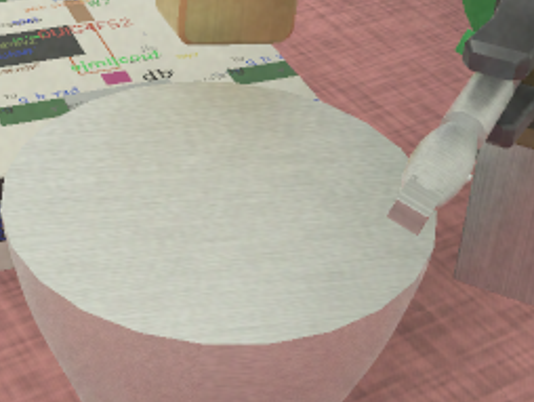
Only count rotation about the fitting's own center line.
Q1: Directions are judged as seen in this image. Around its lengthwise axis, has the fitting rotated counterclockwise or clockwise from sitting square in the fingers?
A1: clockwise
